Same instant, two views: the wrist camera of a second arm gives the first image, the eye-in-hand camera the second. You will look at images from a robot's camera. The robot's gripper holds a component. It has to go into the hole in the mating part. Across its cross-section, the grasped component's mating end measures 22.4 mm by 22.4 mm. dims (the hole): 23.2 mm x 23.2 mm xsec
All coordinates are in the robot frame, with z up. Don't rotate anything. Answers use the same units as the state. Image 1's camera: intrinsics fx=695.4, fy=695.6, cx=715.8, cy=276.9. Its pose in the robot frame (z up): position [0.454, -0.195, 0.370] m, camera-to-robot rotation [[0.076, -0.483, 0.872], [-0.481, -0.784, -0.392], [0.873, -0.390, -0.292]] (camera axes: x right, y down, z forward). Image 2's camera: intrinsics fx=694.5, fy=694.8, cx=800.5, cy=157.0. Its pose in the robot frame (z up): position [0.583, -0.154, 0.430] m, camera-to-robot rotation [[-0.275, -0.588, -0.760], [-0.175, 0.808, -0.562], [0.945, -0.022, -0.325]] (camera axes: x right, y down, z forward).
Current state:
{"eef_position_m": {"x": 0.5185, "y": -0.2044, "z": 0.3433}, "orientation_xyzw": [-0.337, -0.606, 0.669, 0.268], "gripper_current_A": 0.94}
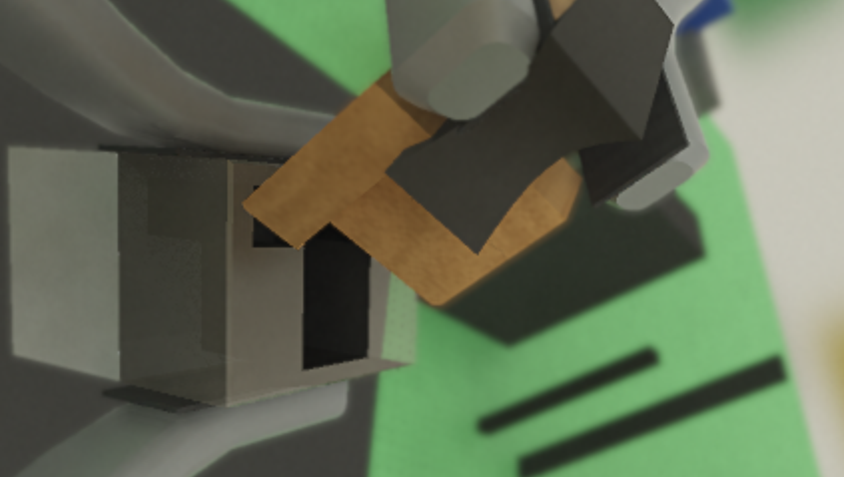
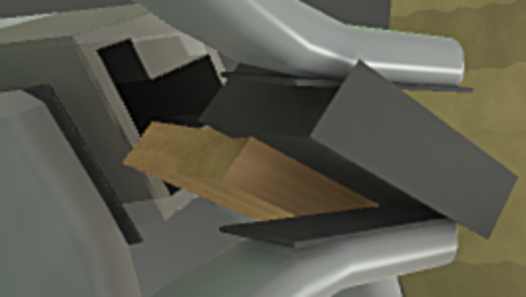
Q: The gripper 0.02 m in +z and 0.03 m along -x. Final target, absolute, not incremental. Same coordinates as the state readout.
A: {"x": 0.4885, "y": -0.2044, "z": 0.3633}
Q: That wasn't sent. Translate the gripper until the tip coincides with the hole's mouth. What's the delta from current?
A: {"x": 0.0037, "y": -0.0039, "z": -0.0130}
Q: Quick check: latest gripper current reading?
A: 0.94 A
